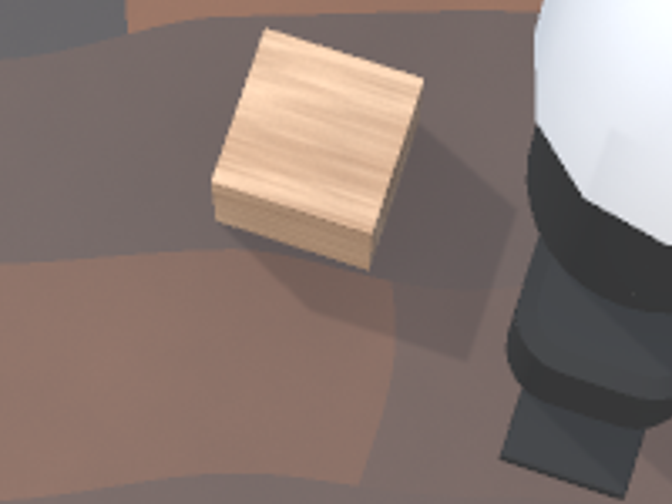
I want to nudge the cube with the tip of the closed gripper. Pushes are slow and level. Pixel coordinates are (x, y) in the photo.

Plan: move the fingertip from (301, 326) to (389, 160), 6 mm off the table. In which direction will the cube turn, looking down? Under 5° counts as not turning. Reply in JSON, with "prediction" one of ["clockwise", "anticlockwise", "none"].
{"prediction": "anticlockwise"}
